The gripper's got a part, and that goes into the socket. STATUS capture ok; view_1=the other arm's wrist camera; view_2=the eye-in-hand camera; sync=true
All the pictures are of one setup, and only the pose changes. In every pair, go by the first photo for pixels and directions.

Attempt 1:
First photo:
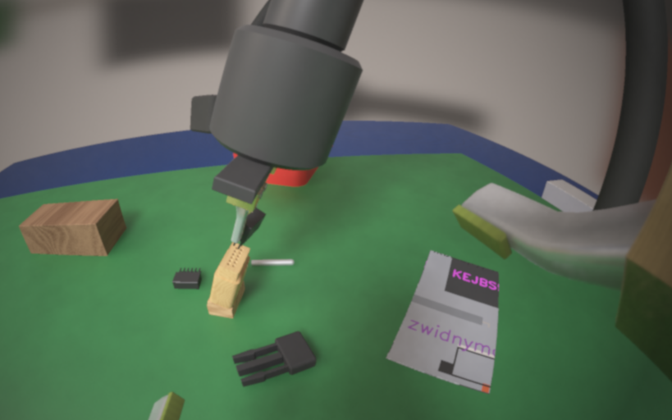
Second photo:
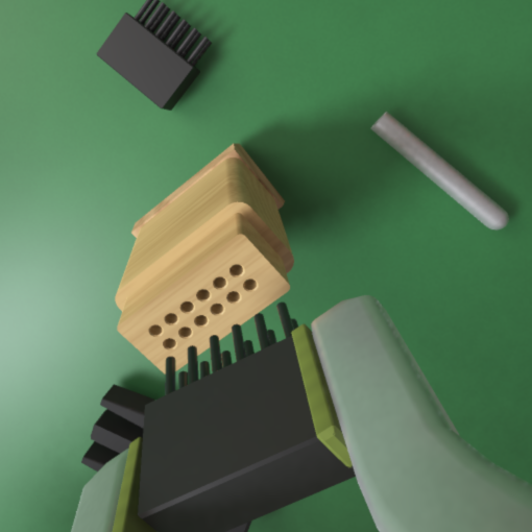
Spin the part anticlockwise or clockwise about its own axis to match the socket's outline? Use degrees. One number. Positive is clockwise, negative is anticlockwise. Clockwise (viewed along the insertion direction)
-11
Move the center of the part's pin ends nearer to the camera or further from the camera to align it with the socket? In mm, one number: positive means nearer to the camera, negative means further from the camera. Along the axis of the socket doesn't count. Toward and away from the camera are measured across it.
5
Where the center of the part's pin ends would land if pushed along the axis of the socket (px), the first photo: [239, 252]

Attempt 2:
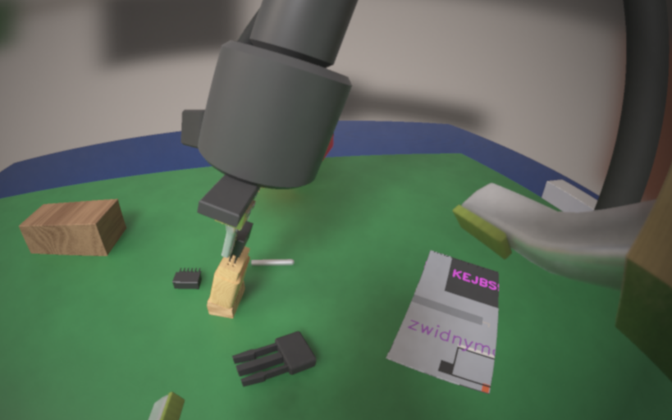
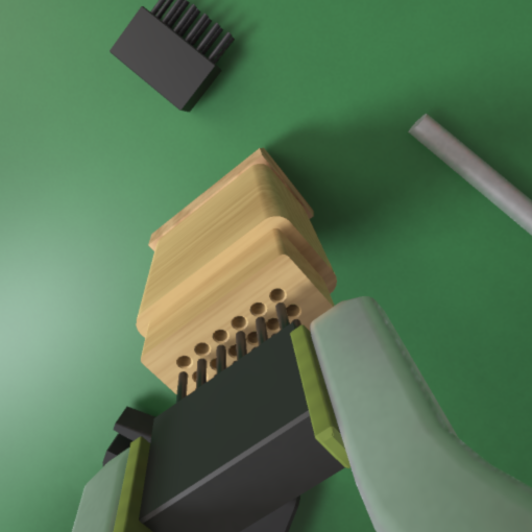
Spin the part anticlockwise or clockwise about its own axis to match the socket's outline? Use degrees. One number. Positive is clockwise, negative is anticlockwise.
0
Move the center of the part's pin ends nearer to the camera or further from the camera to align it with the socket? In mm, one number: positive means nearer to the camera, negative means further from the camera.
0
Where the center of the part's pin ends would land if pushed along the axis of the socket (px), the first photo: [235, 256]

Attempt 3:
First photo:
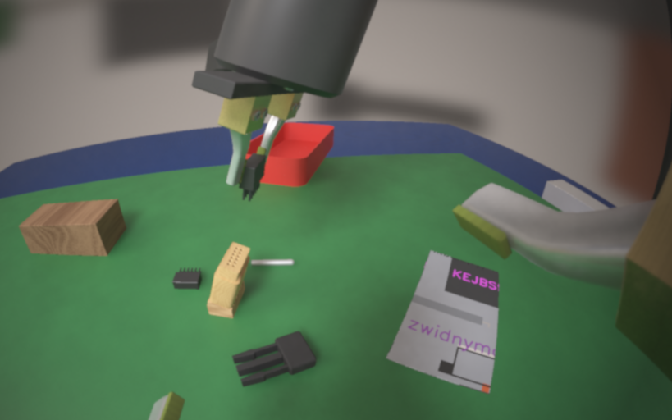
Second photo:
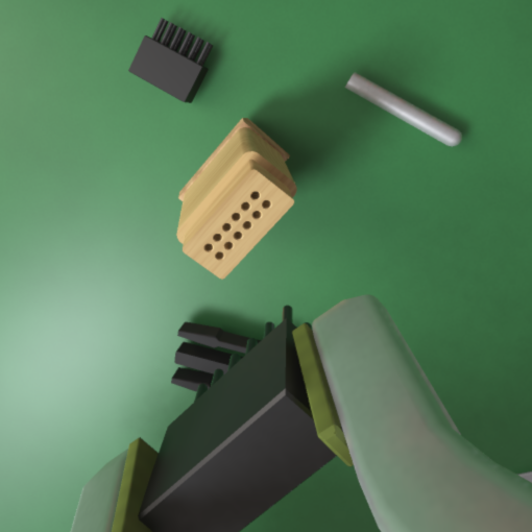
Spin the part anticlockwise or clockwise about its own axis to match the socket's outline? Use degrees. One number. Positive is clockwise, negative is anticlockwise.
-2
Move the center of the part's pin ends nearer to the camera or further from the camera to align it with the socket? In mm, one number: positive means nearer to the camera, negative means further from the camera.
2
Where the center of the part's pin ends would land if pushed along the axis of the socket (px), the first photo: [234, 254]

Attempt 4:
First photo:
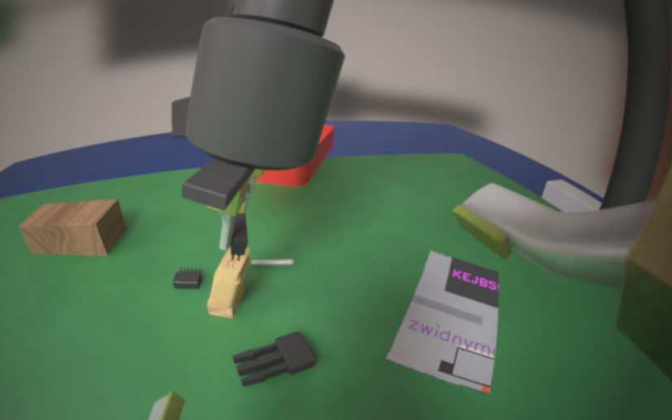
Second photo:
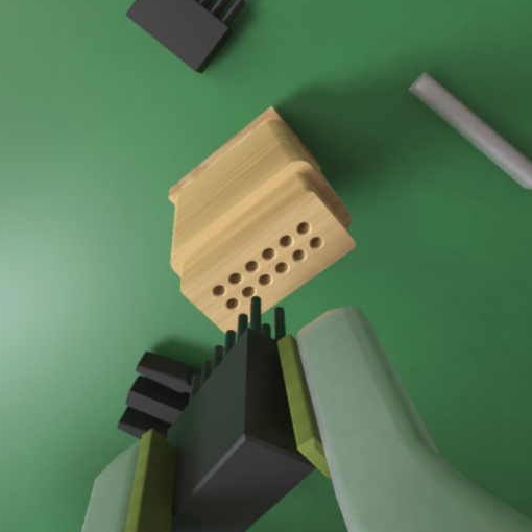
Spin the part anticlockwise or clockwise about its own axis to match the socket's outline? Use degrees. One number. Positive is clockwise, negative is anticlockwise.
23
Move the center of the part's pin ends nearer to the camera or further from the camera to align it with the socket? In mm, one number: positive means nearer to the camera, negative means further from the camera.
-7
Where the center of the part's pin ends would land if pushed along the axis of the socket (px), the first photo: [230, 263]
